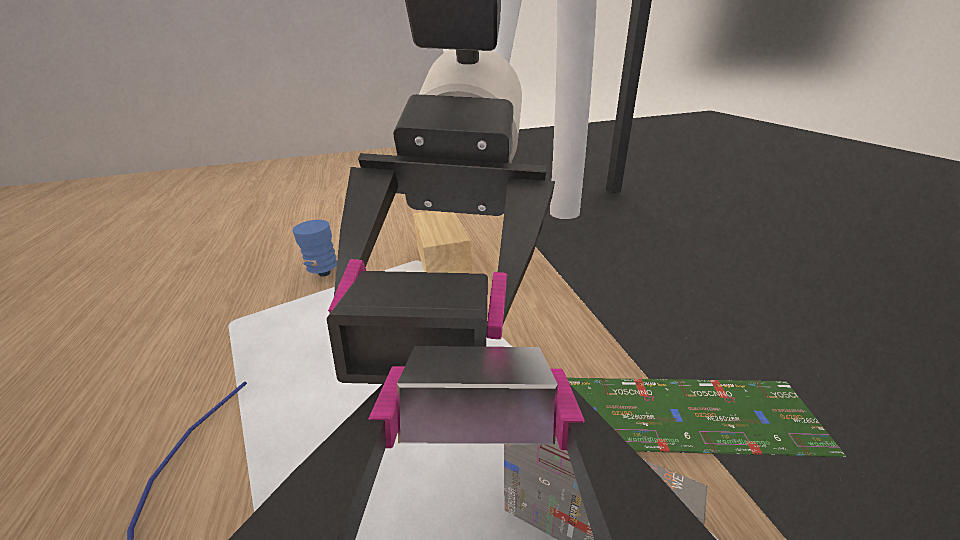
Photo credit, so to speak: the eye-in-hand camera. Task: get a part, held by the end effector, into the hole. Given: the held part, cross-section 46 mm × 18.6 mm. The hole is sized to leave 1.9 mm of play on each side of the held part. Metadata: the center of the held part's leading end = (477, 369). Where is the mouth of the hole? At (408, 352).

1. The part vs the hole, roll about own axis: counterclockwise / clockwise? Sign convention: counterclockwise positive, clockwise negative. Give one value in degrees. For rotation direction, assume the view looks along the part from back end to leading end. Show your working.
Across its leading end, its midline runs from (417, 369) to (536, 370)
Matched to the hole, that would run from (417, 369) to (536, 370)
So it's rolled about 0°
=> 0

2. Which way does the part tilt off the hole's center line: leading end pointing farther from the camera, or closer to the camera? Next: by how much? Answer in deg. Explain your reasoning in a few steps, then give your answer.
If it were straight, the part would be seen about 39° from end-on
It's seen about 23° from end-on
Its back end leans 39 - 23 = 16° closer to the camera, so its leading end points farther from the camera
=> 16° farther

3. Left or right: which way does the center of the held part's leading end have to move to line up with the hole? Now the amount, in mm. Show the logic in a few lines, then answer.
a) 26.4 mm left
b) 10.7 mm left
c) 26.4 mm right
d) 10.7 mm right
Leading end at (477, 369), hole at (408, 352)
Gap along the axis ≈ 3.2 mm
Pushed straight in, it lands at (477, 364)
Its miss has a component of 69.8 px right
Scale that way ≈ 2.64 px/mm
Offset = 69.8 / 2.64 = 26.4 mm
=> a
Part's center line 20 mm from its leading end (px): (477, 394)
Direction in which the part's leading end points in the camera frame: [-0.01, -0.14, 0.99]
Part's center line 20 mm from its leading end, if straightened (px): (474, 409)
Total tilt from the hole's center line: 16°
